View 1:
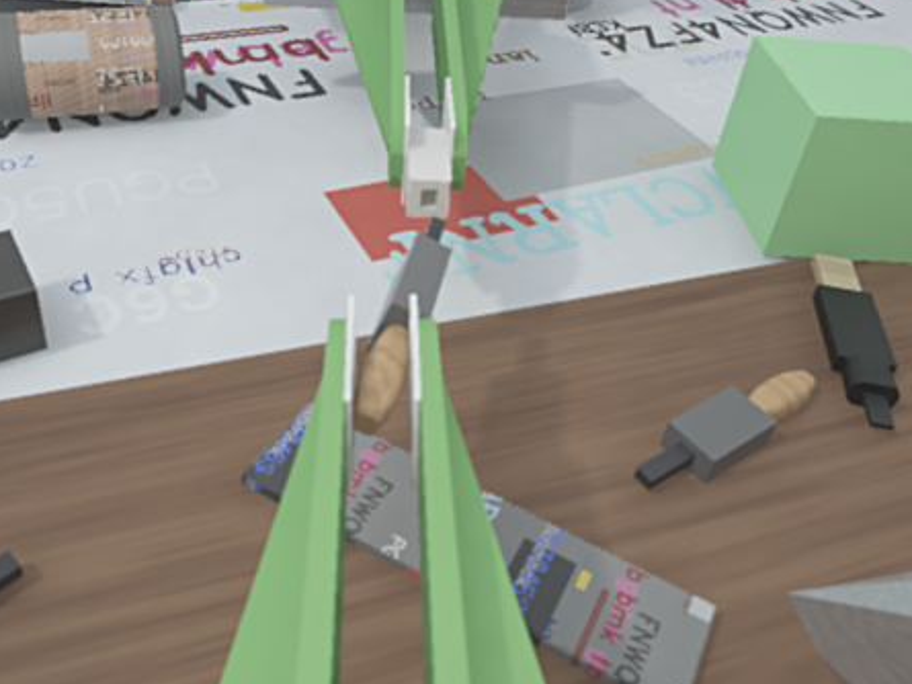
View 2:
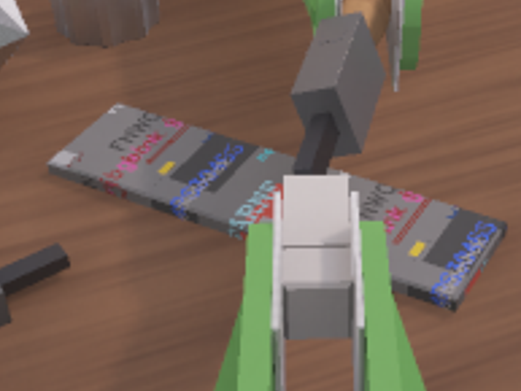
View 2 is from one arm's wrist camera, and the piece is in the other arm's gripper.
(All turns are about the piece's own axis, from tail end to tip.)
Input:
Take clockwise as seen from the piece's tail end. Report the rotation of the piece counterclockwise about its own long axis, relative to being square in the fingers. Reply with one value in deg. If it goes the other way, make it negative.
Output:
-22
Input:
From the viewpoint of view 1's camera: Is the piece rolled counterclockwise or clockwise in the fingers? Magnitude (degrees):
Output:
Clockwise, 22°
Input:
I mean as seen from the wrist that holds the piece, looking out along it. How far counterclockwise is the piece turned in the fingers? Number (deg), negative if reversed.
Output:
-22
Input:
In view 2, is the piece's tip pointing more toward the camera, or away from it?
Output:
Toward
